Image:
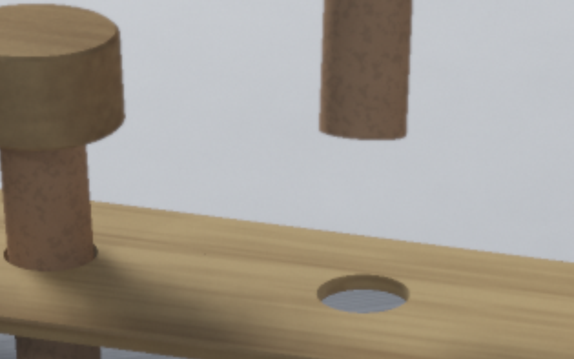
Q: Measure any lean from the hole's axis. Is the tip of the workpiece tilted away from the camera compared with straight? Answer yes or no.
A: no
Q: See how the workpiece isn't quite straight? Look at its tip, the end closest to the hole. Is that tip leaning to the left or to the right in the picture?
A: Left
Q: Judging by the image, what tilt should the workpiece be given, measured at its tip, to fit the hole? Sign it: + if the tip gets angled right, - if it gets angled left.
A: 3°
